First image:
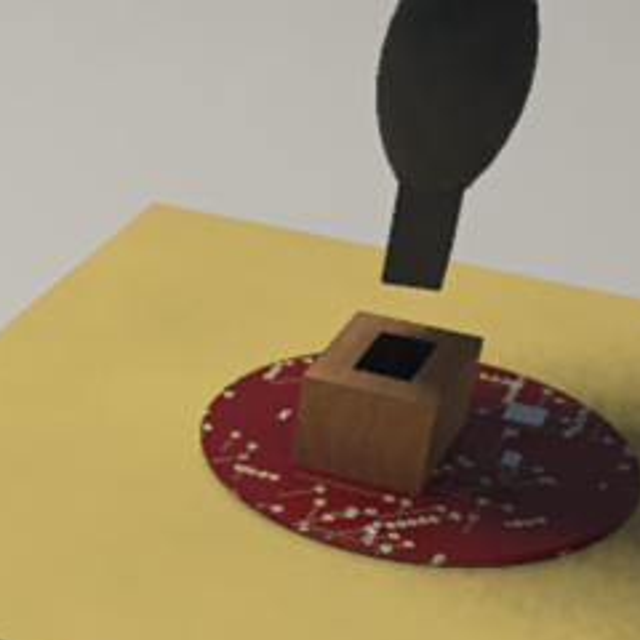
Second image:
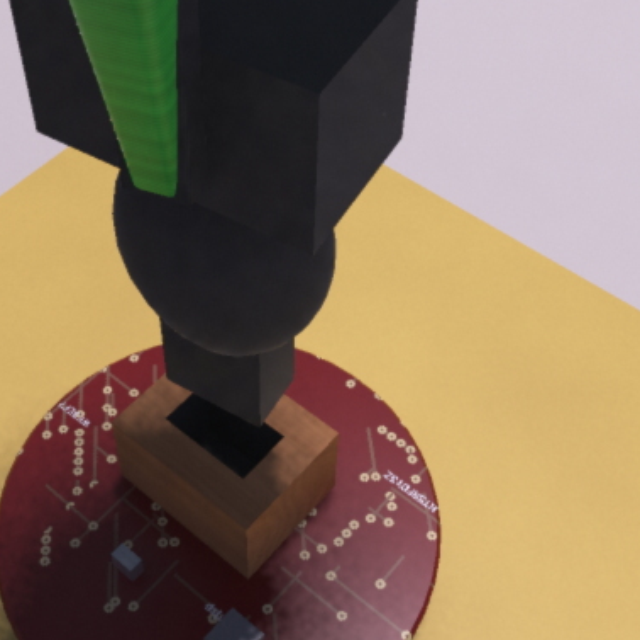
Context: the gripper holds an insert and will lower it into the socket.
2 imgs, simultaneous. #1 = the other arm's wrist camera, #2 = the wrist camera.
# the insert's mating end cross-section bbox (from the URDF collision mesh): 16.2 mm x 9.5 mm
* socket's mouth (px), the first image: [395, 355]
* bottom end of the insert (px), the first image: [416, 269]
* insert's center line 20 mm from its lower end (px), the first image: [440, 148]
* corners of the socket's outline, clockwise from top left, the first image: [381, 330], [439, 343], [410, 382], [350, 369]
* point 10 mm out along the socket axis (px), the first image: [406, 300]
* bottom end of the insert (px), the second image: [230, 381]
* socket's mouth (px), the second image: [224, 427]
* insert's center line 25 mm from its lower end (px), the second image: [224, 272]
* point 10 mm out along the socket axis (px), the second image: [222, 391]
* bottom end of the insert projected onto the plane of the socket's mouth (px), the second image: [232, 435]
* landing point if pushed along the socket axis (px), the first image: [400, 351]
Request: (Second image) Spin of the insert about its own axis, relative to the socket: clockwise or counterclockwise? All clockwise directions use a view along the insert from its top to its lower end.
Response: counterclockwise
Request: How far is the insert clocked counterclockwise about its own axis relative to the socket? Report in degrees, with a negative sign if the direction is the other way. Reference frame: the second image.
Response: +10
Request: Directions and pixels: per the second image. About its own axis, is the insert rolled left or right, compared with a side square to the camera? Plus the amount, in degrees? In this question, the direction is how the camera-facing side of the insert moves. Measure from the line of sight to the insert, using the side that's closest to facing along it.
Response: 35° left
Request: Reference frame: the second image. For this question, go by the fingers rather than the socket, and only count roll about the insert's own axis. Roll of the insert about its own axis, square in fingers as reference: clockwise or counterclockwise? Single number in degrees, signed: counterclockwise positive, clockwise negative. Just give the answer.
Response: -11
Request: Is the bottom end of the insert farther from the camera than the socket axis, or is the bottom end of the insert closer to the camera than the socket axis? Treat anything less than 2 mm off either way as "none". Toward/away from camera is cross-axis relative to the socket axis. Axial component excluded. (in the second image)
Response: none
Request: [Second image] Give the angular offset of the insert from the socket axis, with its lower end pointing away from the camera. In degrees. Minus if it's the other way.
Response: 0
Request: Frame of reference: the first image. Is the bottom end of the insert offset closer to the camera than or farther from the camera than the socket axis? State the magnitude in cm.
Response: 0.2 cm farther
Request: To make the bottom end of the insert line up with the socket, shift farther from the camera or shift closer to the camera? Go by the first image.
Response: closer
